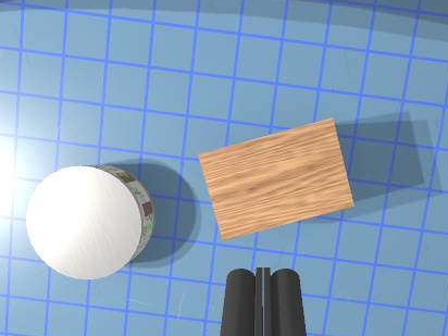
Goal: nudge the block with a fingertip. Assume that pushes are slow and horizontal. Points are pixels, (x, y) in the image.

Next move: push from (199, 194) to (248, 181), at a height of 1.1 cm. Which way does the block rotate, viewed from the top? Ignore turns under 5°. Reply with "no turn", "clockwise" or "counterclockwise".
no turn
